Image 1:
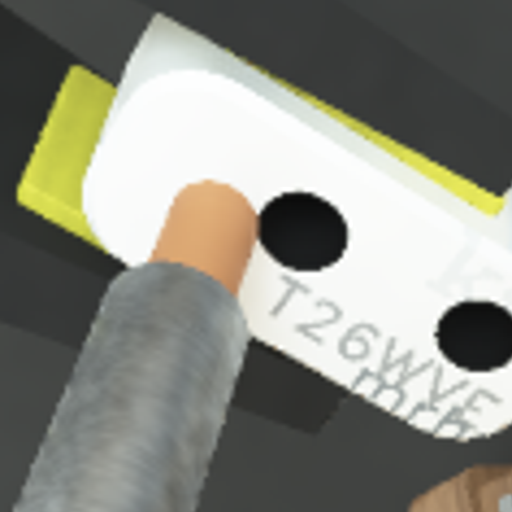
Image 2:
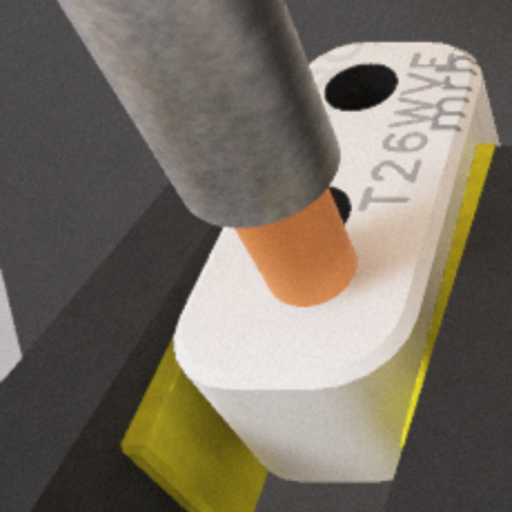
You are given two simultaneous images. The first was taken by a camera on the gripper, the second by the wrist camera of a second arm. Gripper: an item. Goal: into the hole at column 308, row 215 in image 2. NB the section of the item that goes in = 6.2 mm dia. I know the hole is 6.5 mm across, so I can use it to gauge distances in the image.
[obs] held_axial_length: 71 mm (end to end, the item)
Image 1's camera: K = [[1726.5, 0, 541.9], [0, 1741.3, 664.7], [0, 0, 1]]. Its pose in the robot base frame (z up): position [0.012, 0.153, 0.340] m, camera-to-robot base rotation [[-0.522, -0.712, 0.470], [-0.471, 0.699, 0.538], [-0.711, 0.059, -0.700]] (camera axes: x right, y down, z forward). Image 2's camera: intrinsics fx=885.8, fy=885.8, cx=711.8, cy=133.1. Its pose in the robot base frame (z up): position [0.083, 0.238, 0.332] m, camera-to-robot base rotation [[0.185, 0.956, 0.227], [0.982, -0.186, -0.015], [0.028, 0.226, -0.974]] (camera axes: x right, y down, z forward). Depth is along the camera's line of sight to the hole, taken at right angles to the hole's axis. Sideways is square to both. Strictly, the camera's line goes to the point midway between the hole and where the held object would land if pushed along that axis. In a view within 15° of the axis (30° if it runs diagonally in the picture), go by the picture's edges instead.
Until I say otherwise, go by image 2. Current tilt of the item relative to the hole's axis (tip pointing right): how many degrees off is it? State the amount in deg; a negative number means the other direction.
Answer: -1
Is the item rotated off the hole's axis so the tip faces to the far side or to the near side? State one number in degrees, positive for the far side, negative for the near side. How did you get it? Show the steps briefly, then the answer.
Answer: If it were straight, the item would be seen about 42° from end-on
It's seen about 38° from end-on
Its tail end leans 42 - 38 = 4° to the near side, so its tip points to the far side
Answer: 4
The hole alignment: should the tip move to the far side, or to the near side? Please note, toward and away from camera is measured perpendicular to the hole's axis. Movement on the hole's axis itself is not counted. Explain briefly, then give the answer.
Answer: Image 2: tip at (314, 272), hole at (308, 215)
Image 1: tip at (215, 217), hole at (302, 232)
Let g be the gap along the axis, d the offset away from image 2's camera, and s the offset to the right in image 2
s ≈ -1.5 mm
In image 2 it looks -3.9 mm out along the axis: 0.71 g + 0.71 d + 0.01 s = -3.9
In image 1 it looks -6.1 mm across the axis (right is positive): 0.96 d + 0.29 s = -6.1
Solving: g = 0.4 mm, d = -5.9 mm
Answer: Far side
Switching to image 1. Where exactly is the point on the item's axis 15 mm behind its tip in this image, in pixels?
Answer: (166, 351)
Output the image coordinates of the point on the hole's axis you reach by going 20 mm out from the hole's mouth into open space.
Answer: (266, 410)
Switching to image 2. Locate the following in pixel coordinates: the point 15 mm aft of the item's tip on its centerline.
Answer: (247, 136)
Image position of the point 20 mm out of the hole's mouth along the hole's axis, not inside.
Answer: (203, 12)
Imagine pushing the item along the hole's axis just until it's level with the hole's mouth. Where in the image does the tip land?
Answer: (315, 275)
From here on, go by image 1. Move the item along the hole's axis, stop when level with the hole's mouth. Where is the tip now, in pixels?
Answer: (216, 214)
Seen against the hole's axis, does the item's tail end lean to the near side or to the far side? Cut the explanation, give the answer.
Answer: Far side
